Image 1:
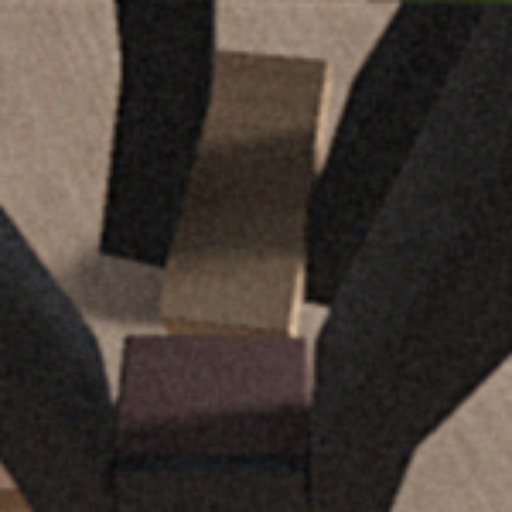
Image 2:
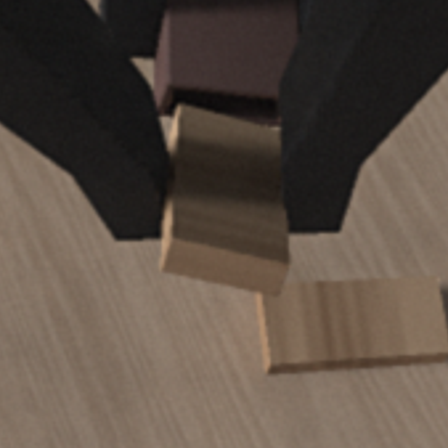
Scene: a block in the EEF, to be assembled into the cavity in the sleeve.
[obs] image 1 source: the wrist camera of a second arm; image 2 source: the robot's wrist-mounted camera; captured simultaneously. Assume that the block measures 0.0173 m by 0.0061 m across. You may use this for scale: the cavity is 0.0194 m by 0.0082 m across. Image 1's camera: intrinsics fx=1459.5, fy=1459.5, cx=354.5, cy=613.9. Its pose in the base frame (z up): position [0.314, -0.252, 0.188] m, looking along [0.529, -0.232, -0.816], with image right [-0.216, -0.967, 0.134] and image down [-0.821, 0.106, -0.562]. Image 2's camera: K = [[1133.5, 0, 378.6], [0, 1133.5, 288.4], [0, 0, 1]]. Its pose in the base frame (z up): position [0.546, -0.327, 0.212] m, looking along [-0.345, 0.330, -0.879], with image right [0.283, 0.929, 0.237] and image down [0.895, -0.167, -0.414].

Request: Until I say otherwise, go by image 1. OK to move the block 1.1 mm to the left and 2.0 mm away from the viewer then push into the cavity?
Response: No. Swing the block's tail end 6° to the left and 34° away from the viewer, pivoting on its tip. Roll it 4° anticlockwise, as seen from its tail end. Then make that move, and push it straight in.
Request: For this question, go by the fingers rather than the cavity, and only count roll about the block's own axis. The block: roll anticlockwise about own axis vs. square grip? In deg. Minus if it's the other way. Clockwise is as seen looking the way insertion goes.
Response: -19
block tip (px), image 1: [227, 333]
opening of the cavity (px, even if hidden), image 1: [217, 371]
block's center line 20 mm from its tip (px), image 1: [248, 190]
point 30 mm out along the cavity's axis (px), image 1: [223, 237]
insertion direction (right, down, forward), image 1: [0.04, 0.75, -0.66]
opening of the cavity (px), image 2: [228, 107]
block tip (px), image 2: [225, 132]
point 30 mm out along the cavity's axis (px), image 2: [233, 274]
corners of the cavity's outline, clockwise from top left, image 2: [176, 90], [289, 102], [277, 123], [167, 112]
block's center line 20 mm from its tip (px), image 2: [225, 198]
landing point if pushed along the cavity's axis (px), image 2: [224, 101]
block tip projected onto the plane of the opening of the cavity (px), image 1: [226, 360]
